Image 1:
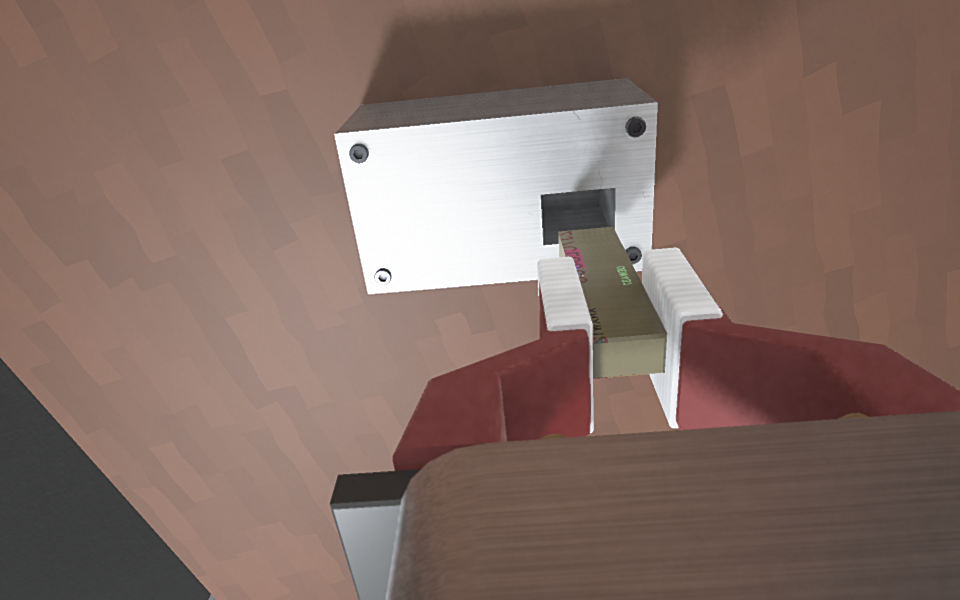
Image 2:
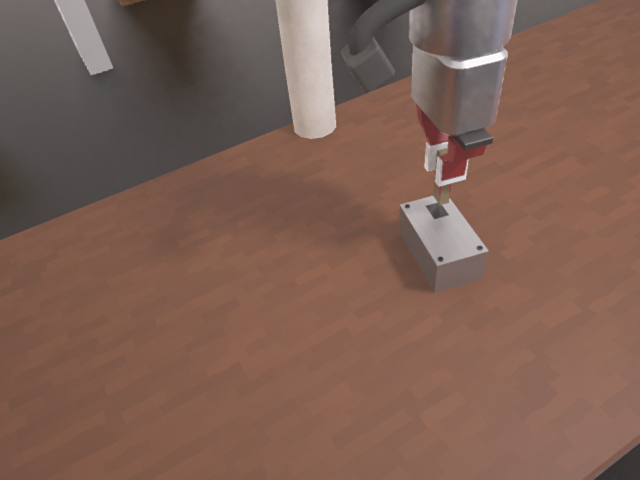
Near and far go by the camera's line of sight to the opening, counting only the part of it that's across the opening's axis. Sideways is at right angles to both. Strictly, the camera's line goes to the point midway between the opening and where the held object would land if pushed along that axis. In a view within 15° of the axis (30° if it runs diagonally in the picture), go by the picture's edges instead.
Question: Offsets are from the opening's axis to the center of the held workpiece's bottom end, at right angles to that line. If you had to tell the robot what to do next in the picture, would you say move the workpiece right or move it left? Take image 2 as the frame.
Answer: I'd say move it left.
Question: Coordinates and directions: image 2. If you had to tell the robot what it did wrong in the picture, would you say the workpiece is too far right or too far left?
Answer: I'd say it's too far right.
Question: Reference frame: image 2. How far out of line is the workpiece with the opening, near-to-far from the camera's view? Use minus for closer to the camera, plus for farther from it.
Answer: +1.6 mm
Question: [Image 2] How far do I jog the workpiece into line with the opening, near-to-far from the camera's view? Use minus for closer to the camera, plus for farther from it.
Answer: -1.6 mm
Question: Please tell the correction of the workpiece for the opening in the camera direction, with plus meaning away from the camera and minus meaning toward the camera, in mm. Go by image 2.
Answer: -1.6 mm
